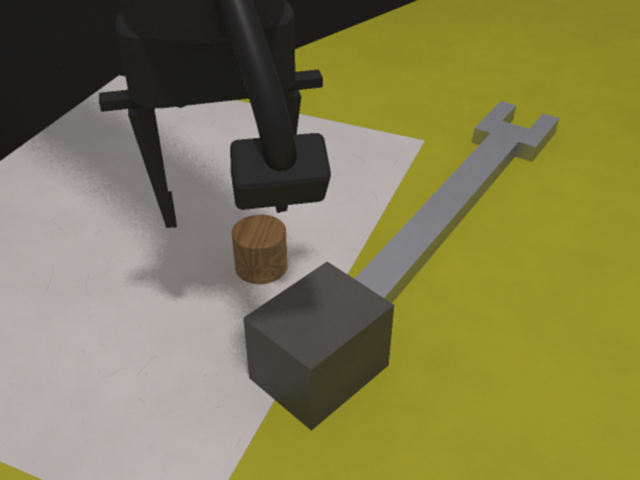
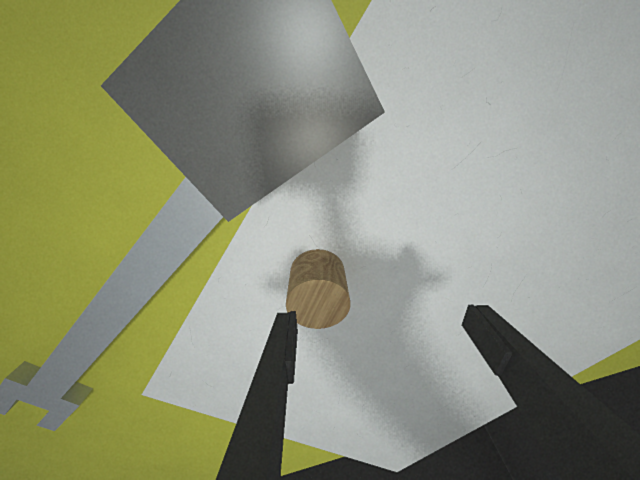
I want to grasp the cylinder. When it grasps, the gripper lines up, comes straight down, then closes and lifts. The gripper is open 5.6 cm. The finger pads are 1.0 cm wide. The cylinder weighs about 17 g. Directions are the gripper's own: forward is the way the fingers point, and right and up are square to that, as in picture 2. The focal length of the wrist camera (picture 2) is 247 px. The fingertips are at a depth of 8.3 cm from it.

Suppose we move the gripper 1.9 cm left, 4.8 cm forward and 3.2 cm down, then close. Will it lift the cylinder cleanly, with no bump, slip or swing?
Yes.

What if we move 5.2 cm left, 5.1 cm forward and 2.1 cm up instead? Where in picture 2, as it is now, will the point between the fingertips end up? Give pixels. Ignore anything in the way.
(249, 208)

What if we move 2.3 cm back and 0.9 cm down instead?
(397, 407)

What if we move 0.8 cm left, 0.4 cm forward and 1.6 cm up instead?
(356, 272)

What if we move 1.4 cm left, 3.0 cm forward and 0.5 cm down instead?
(332, 276)
